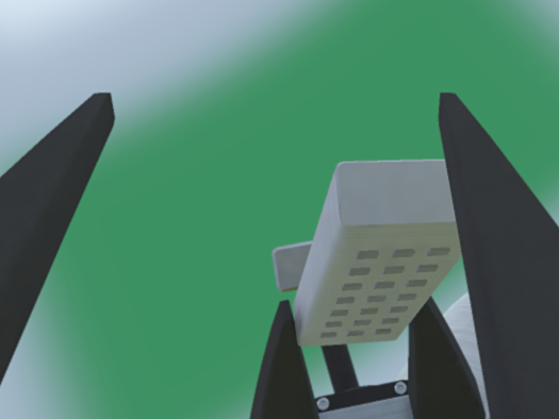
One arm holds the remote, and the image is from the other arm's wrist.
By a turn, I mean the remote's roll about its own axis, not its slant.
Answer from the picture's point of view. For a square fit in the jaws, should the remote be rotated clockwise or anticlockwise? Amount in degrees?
Anticlockwise, 5°
